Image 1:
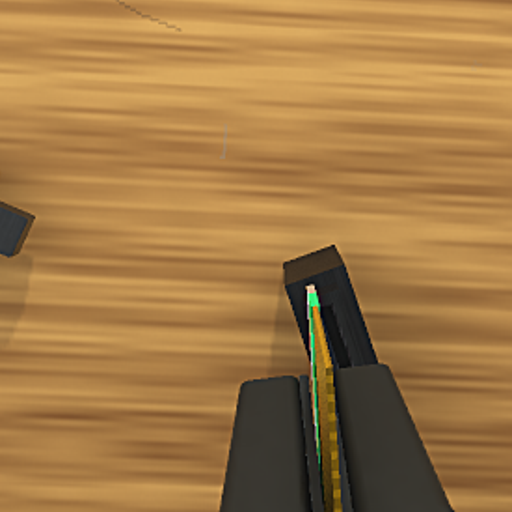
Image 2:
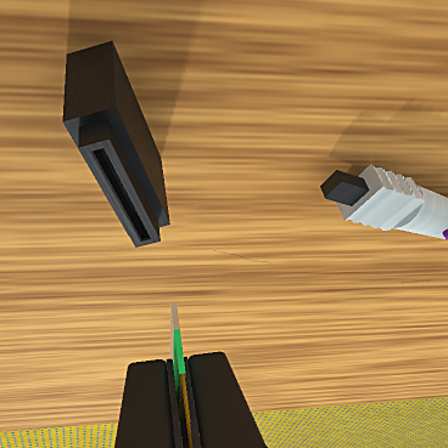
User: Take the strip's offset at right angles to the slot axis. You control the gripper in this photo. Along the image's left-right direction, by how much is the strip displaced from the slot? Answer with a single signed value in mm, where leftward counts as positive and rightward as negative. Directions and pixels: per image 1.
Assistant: +4.7 mm
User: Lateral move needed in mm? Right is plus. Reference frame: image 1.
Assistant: 4.7 mm
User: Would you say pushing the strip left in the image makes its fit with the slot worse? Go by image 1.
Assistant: Yes
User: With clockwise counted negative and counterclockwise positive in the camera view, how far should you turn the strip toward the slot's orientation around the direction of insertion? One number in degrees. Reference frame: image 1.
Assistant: +15°
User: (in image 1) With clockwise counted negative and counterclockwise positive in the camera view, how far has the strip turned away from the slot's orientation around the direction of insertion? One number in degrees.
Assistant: -15°
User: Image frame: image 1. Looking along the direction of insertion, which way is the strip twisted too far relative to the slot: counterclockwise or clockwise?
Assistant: clockwise
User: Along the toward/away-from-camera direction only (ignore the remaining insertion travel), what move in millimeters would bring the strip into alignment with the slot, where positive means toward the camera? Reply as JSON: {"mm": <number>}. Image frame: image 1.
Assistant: {"mm": -8.8}
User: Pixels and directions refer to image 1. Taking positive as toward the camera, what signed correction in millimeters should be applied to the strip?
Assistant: -8.8 mm
